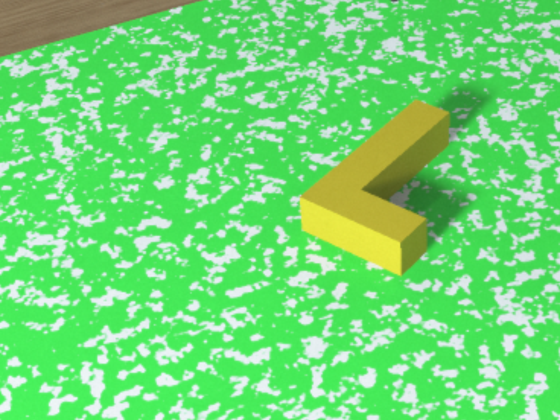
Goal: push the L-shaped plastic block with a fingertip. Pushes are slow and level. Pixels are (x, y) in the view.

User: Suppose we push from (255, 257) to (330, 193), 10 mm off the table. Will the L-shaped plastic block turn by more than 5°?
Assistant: Yes.
